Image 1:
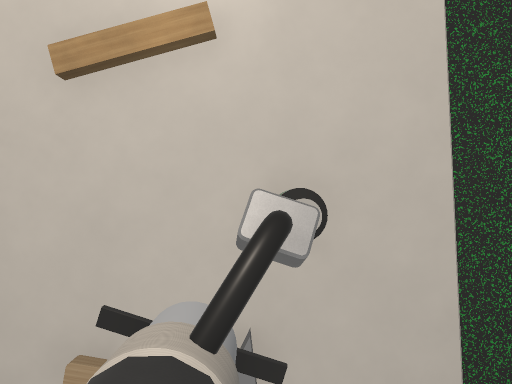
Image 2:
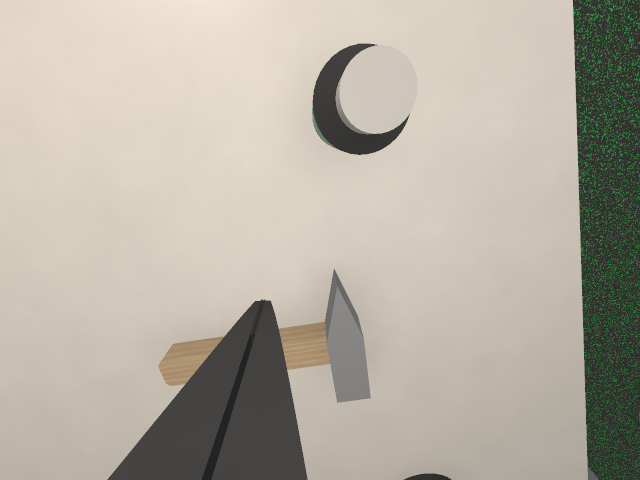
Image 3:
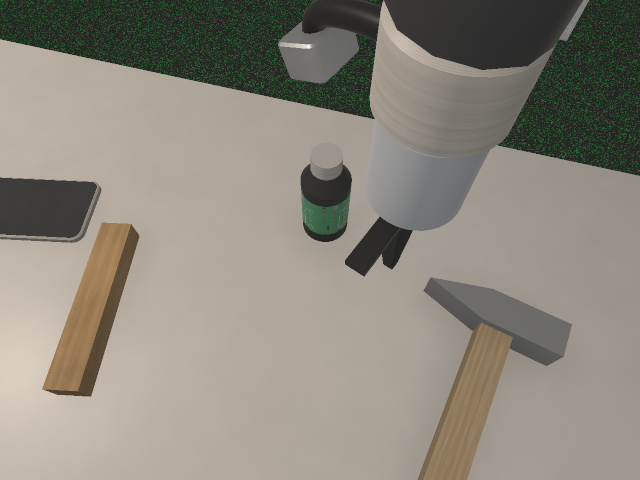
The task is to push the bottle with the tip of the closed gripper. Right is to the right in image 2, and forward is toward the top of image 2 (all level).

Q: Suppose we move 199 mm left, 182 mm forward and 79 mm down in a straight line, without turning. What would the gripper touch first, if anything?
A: The bar
